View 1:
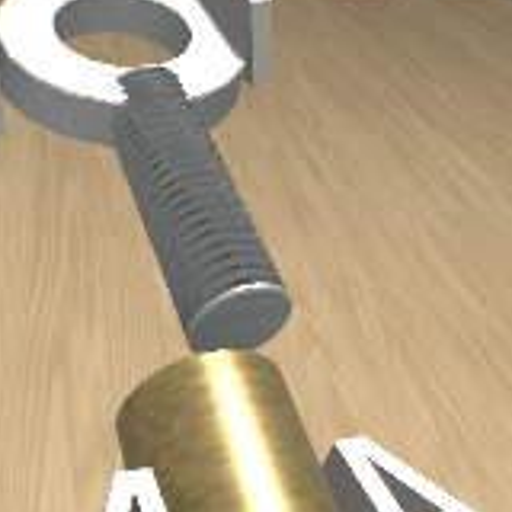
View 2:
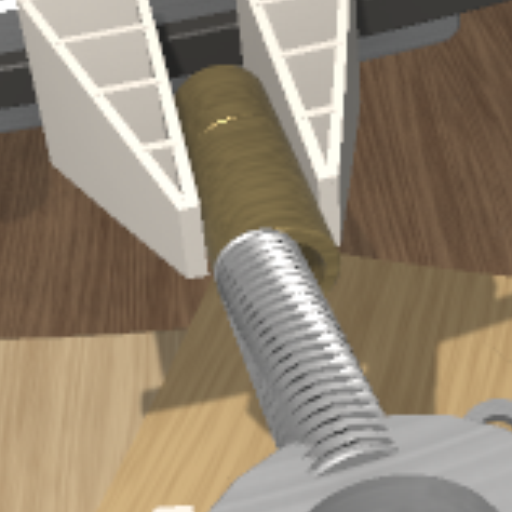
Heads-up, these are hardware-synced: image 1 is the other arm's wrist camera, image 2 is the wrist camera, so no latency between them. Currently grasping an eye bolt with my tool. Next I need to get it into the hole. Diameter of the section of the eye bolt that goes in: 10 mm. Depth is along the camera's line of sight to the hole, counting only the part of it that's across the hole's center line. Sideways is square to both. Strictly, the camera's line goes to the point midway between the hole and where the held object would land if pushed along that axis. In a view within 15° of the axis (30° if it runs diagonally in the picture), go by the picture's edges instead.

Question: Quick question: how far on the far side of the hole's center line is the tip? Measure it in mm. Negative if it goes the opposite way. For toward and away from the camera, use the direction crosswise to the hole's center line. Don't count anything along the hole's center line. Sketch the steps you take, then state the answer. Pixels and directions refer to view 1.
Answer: View 1: tip at [241, 325], hole at [199, 404]
View 2: tip at [256, 263], hole at [280, 278]
Let g be the gap along the axis, d the offset away from view 1's camera, and s the offset to the right in view 1
s ≈ 5.6 mm
In view 1 it looks 5.4 mm out along the axis: 0.81 g - 0.59 d + 0.02 s = 5.4
In view 2 it looks -2.6 mm out along the axis: 0.7 g + 0.58 d - 0.42 s = -2.6
Solving: g = 3.3 mm, d = -4.4 mm
Final answer: -4.4
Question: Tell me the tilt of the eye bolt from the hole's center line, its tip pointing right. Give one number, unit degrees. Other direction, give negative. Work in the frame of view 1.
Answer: 1
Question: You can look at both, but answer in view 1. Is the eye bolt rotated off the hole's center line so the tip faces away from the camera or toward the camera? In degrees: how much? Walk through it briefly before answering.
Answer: Tip at [241, 325]
50 mm back along its center line: [108, 25]
If it were straight, that would be at [123, 51]
The difference has a component of 30.0 px toward the camera
At about 6.6 px/mm, that's 30.0 / 6.6 = 4.5 mm
Its rear end leans asin(4.5 / 50) = 5° that way, so its tip points away from the camera
Final answer: Away, 5°
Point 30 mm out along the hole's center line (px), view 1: [132, 201]
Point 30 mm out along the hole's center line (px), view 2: [348, 475]
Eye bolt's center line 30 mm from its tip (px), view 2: [339, 453]
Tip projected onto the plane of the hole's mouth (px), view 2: [250, 245]
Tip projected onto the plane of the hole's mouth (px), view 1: [252, 352]
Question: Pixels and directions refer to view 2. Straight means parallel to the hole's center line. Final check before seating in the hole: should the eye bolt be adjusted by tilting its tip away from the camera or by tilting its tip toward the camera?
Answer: It should be adjusted by tilting its tip 4° toward the camera.
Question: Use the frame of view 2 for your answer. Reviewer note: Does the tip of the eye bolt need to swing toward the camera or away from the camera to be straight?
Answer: The tip needs to swing 4° toward the camera.
